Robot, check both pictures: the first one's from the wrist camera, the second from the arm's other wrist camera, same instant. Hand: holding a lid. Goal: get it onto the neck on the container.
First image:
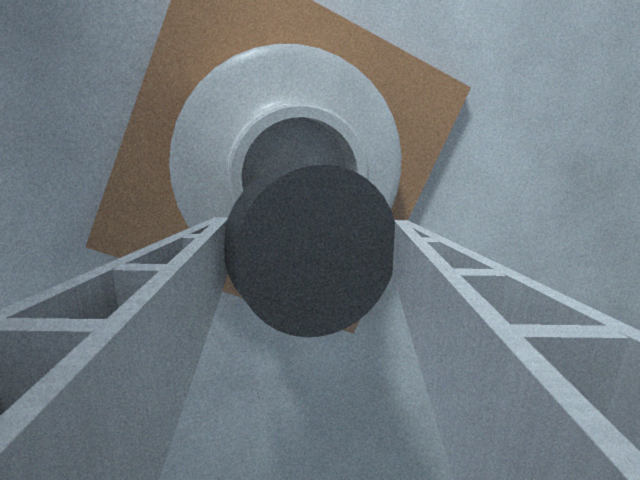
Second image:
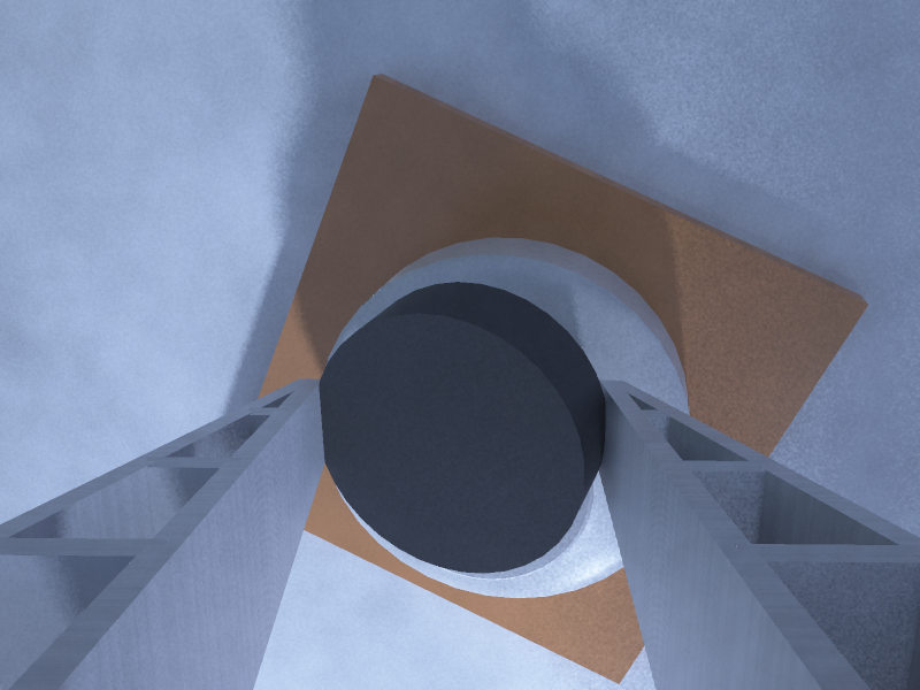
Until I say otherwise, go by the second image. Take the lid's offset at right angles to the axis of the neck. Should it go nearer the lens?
No
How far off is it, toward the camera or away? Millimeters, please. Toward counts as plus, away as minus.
+19.3 mm
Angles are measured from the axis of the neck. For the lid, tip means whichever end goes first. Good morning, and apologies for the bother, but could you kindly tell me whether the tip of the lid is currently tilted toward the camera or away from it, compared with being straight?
Toward
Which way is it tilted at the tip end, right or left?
right
